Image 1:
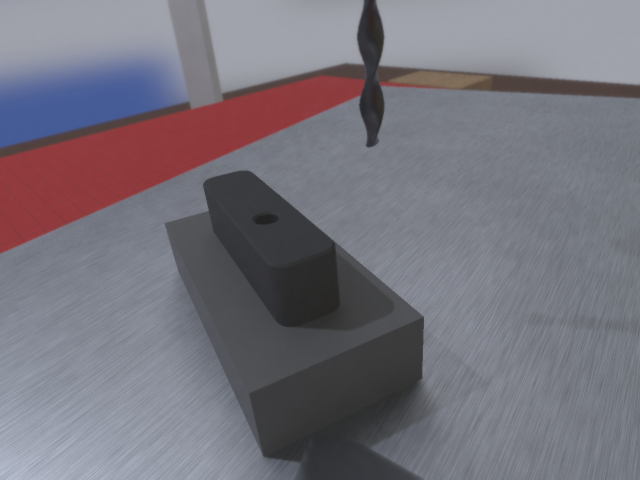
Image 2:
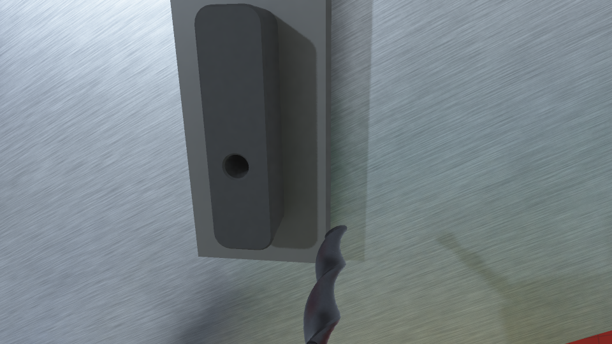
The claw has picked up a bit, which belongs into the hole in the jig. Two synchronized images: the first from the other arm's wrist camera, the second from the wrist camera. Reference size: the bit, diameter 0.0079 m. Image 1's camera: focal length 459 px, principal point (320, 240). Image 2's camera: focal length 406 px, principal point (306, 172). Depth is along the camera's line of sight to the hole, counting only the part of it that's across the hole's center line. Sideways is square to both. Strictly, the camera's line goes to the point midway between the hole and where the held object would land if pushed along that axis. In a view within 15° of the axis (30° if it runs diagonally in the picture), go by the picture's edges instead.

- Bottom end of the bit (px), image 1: (372, 143)
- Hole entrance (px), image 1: (266, 217)
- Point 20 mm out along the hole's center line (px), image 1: (257, 162)
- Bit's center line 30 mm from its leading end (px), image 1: (370, 44)
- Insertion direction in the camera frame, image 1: [0.09, 0.87, 0.49]
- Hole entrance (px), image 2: (236, 167)
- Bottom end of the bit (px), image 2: (335, 232)
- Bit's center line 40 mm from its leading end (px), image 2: (319, 331)
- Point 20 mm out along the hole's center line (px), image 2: (216, 187)
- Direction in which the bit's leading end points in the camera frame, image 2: [0.15, -0.36, 0.92]
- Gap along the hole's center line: 21.5 mm
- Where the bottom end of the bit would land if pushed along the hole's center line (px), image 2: (339, 204)
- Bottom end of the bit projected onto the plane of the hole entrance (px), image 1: (374, 202)
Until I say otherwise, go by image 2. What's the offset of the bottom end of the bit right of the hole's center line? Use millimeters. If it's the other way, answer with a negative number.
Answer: 37.5
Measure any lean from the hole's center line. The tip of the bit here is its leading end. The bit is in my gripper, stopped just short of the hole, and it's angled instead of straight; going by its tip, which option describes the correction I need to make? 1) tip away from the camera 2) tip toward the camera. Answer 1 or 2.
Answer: 1
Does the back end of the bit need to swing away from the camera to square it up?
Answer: No
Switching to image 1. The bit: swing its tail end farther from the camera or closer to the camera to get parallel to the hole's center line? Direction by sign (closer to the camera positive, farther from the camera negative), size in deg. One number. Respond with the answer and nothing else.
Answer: -3
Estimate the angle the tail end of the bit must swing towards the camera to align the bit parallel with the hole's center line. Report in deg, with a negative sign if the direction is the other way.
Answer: -3
